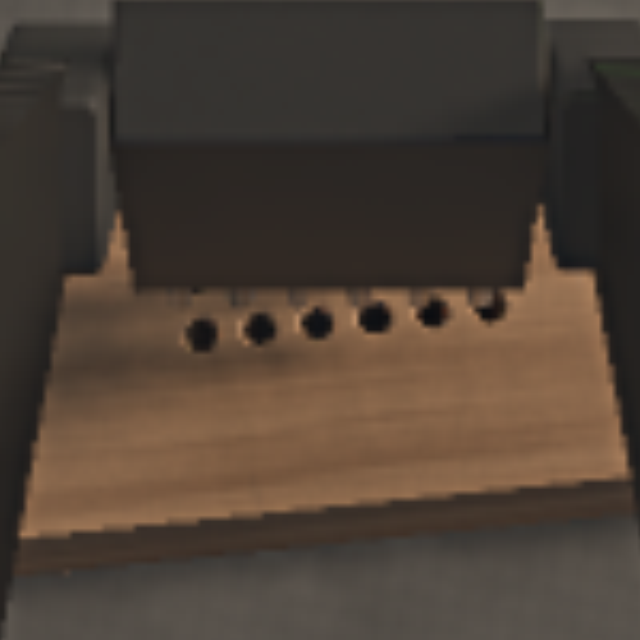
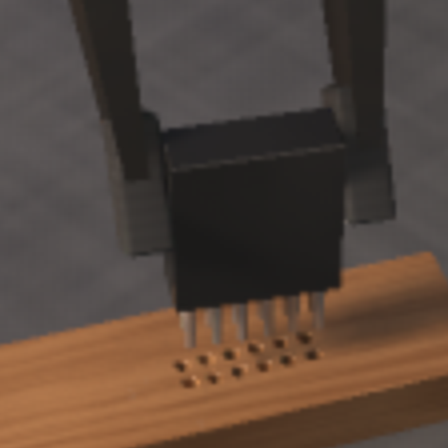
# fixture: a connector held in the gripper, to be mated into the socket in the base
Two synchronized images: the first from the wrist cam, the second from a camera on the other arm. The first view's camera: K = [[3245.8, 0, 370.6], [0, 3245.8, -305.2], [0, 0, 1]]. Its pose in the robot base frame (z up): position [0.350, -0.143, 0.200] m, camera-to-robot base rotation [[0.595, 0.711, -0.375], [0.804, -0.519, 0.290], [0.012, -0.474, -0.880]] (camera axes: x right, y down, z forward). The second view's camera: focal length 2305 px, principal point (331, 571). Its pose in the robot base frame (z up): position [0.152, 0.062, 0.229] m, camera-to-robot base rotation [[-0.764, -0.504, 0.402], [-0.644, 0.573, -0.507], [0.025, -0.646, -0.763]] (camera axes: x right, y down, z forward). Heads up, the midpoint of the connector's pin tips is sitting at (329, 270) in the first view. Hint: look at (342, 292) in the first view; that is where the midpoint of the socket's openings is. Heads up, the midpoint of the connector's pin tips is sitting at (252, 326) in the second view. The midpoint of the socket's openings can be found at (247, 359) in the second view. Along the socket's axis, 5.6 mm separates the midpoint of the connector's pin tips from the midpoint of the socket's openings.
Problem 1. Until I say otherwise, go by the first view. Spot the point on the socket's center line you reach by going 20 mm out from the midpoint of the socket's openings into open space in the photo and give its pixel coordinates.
(343, 179)
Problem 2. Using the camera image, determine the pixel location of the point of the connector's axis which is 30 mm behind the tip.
(329, 82)
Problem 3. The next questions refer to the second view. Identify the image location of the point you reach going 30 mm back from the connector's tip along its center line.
(252, 150)
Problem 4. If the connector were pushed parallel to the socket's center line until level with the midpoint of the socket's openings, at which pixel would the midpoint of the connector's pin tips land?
(252, 356)
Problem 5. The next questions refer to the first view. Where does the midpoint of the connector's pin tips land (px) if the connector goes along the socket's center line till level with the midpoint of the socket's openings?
(329, 299)
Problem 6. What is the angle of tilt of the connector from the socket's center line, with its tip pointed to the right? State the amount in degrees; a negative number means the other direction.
0.0
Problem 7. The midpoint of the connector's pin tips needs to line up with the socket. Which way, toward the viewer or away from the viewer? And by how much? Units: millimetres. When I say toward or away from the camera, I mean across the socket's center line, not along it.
away, 0.5 mm
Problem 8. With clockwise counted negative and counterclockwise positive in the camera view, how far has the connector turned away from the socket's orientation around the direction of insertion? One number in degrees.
-5.4°
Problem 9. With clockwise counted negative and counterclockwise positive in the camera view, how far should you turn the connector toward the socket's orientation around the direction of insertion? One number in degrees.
+5.4°
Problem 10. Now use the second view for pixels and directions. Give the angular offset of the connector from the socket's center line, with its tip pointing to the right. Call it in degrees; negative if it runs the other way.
0.0
